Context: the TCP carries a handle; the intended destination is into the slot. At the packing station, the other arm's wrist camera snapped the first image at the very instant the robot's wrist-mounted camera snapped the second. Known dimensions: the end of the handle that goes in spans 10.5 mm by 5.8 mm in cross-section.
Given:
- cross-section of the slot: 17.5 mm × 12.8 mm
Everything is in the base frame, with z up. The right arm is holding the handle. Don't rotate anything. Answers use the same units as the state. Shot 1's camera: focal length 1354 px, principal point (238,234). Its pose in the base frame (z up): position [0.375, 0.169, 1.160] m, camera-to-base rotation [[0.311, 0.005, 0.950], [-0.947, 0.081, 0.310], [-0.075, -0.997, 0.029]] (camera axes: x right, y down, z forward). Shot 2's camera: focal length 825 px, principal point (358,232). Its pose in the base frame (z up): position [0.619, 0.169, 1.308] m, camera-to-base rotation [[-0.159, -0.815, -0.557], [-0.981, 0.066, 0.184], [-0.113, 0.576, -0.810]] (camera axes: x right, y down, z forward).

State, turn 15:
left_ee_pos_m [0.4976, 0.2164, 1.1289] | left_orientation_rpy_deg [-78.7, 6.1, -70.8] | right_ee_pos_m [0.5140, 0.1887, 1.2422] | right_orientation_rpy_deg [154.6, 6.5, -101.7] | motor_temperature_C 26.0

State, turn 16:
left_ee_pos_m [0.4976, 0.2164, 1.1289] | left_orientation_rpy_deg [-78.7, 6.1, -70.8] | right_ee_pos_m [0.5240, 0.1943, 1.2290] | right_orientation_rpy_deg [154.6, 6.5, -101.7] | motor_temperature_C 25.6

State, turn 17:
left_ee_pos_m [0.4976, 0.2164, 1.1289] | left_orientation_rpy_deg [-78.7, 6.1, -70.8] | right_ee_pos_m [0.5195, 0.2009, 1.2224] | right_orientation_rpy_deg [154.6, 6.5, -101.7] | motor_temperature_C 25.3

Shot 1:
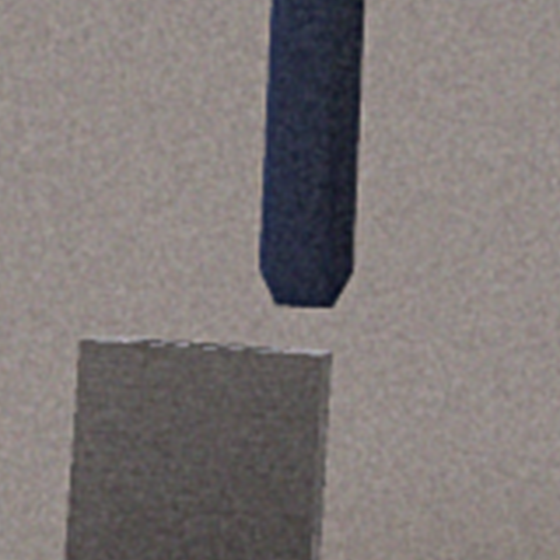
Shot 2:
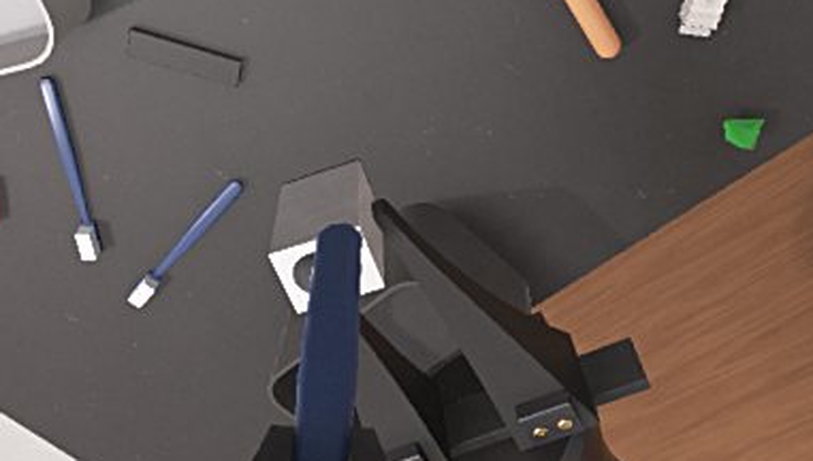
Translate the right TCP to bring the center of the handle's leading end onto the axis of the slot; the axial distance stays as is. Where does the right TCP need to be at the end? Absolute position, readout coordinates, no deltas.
[0.5062, 0.2062, 1.2239]
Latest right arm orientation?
[154.6, 6.5, -101.7]
